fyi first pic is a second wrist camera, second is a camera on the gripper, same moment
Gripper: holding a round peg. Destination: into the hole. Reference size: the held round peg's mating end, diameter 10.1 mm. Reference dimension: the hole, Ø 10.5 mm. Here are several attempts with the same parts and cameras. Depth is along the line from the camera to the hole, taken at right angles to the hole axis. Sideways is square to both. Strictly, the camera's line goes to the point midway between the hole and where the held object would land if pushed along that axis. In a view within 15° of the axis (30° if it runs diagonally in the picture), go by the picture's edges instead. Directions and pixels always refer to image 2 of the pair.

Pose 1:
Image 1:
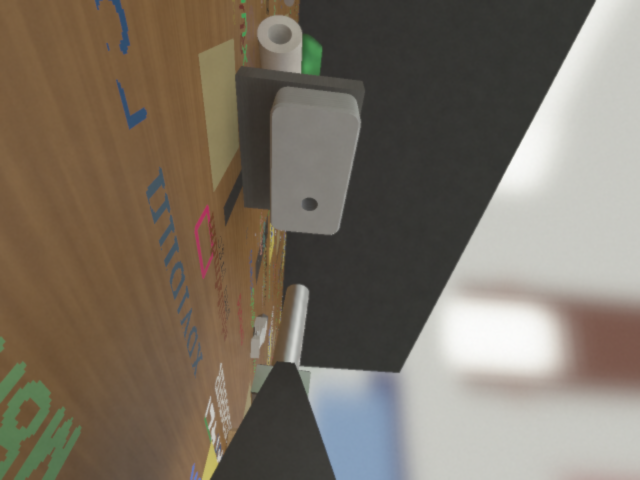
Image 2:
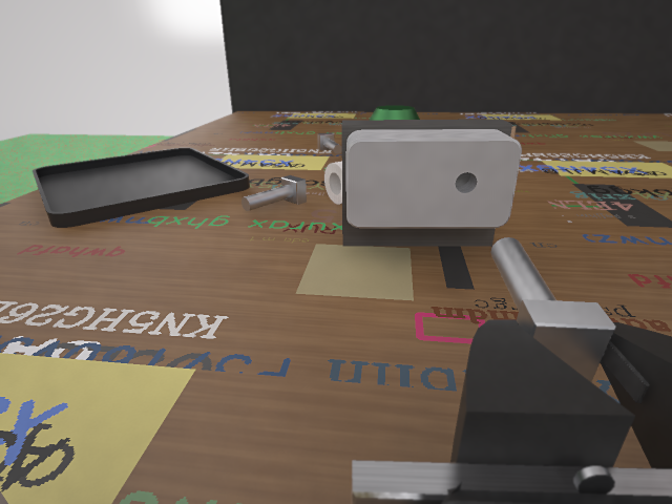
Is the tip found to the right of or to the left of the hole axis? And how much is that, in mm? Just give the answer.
3.6 mm left
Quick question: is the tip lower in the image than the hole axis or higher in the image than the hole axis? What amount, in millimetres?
2.9 mm lower
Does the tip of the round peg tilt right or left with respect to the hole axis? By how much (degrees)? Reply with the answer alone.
3 deg right
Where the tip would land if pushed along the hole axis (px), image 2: (457, 188)
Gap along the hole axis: 69.6 mm

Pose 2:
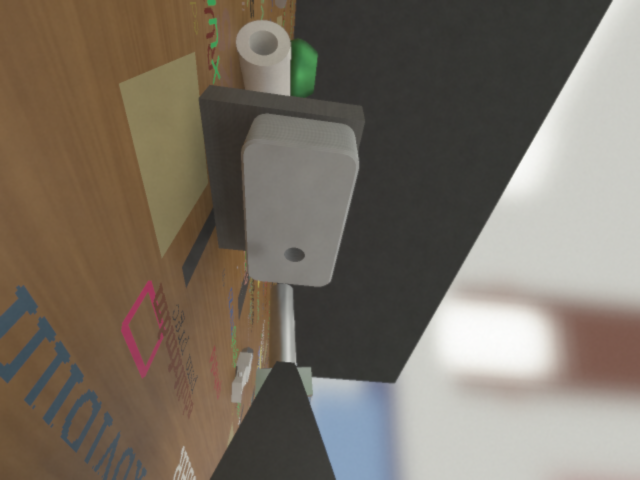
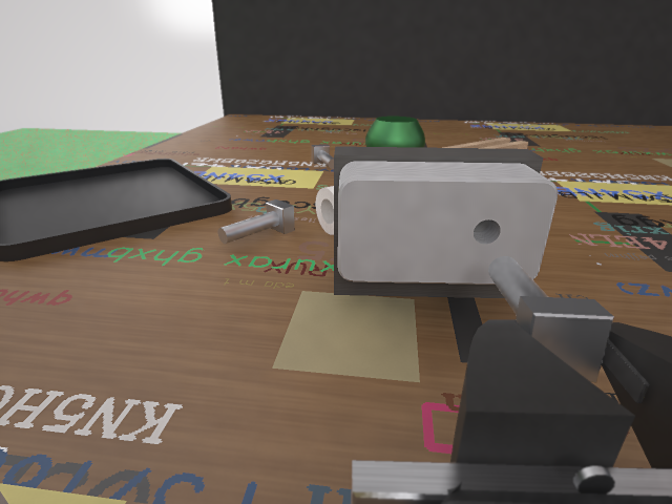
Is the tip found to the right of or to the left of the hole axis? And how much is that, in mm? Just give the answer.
0.6 mm left
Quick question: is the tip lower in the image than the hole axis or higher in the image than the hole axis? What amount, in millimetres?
4.1 mm lower
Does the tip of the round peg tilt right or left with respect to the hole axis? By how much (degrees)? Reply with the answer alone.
3 deg right
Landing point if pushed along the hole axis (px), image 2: (483, 241)
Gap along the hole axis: 23.2 mm

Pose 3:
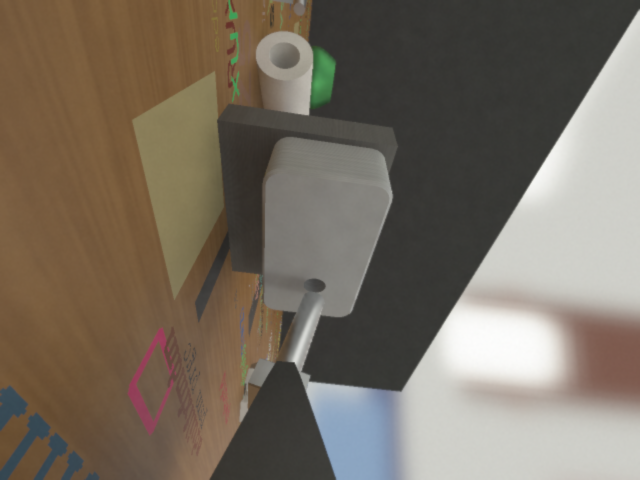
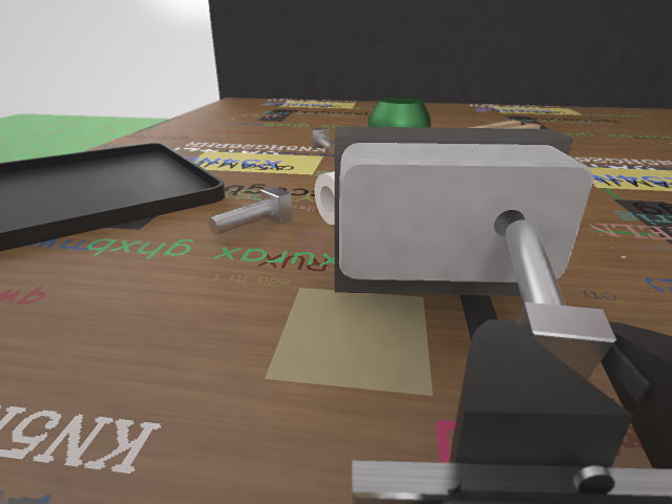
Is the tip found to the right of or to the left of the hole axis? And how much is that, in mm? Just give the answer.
1.2 mm right
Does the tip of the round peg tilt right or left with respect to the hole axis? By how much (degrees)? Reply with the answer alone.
14 deg right
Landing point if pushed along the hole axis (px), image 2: (513, 223)
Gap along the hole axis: 7.0 mm
